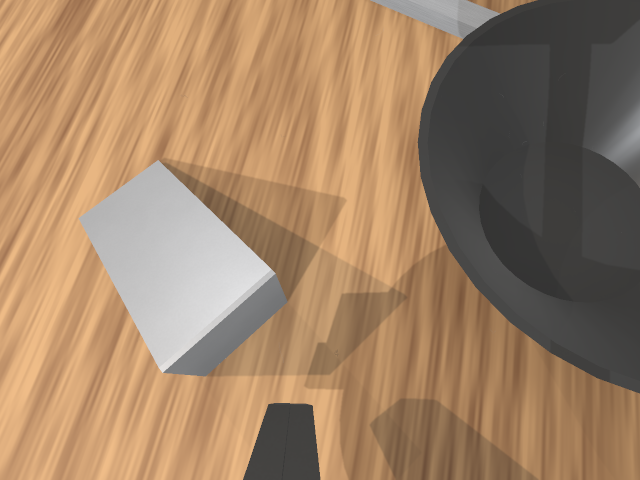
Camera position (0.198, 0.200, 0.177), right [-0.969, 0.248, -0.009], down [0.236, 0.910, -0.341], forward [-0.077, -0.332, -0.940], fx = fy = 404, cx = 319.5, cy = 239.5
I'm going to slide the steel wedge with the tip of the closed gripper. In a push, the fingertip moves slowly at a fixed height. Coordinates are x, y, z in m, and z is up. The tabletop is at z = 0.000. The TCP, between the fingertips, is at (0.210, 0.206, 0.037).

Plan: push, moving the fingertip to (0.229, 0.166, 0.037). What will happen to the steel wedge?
It slides along with almost no turn.

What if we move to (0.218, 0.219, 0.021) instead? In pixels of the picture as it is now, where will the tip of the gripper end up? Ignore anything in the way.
(279, 458)
